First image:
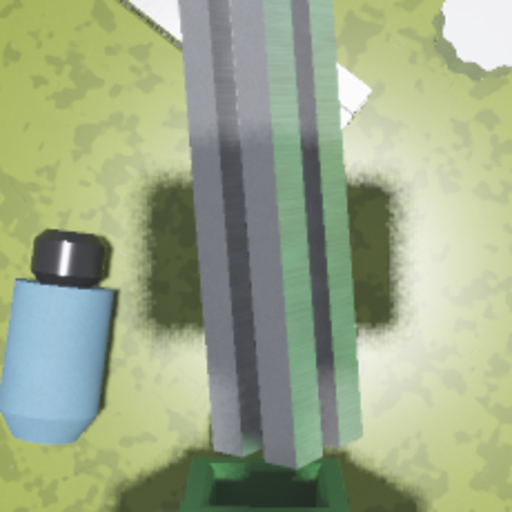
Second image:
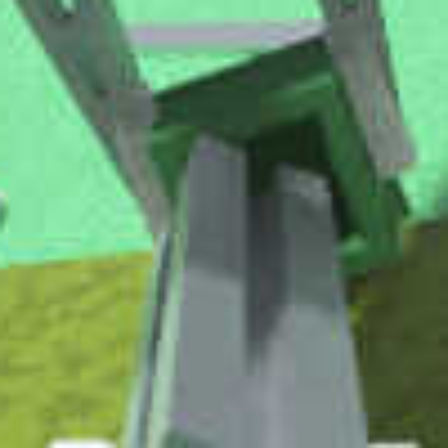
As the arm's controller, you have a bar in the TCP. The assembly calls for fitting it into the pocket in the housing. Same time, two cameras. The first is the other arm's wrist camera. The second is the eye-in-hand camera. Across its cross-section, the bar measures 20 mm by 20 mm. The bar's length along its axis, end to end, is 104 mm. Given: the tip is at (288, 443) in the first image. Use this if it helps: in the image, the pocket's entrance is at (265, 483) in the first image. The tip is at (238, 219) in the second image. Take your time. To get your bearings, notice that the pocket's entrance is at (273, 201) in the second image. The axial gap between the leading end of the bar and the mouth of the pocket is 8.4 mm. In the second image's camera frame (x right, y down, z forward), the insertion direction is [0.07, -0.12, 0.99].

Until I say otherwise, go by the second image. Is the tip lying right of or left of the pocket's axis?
Left
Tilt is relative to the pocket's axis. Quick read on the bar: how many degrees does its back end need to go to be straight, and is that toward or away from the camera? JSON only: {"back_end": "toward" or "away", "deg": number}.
{"back_end": "away", "deg": 2.7}
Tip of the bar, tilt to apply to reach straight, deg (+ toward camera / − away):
2.7°
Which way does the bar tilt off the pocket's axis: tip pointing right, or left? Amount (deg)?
Left, 3.8°
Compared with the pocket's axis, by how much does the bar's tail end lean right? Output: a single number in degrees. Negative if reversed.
3.8
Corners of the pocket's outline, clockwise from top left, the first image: (214, 464), (316, 465), (323, 505), (207, 503)
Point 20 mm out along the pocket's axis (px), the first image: (266, 379)
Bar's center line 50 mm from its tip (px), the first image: (269, 177)
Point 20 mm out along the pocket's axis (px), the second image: (265, 247)
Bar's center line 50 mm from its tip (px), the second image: (237, 345)
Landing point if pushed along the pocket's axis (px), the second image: (243, 200)
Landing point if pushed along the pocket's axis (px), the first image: (288, 487)
